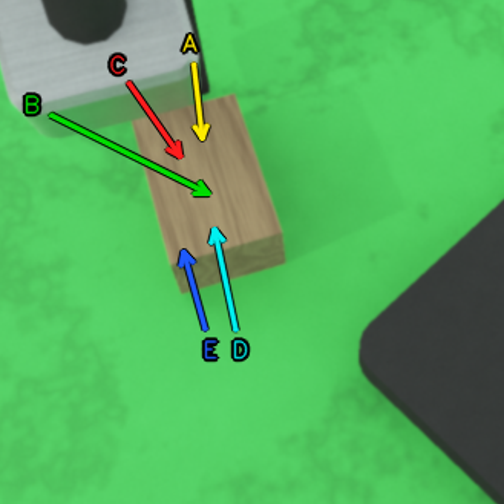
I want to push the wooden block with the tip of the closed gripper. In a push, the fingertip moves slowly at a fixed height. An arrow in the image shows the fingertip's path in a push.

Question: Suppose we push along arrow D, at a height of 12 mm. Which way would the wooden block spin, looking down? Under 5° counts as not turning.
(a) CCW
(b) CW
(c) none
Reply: c
